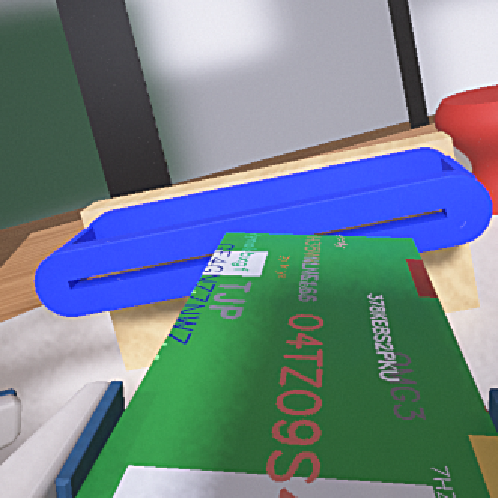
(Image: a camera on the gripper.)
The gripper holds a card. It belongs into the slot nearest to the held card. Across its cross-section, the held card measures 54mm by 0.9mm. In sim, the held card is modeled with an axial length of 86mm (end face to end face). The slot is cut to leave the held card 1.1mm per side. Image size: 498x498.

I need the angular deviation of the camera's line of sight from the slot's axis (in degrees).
21.8°

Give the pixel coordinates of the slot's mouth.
(352, 231)

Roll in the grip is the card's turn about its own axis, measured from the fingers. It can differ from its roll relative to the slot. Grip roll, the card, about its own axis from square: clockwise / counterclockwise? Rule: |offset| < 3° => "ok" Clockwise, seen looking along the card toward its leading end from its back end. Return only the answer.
ok

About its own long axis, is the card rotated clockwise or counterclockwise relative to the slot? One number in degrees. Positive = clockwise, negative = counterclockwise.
+12.3

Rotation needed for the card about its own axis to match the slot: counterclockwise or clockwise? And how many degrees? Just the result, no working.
counterclockwise, 12.3°

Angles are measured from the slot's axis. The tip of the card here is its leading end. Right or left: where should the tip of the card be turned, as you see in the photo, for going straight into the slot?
left

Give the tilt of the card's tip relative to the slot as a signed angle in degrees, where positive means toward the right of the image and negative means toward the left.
+2.4°

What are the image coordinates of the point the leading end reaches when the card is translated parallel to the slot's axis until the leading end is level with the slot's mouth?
(317, 231)

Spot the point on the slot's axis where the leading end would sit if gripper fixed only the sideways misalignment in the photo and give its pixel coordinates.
(353, 235)

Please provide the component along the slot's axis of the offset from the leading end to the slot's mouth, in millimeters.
3.5 mm

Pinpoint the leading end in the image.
(318, 236)
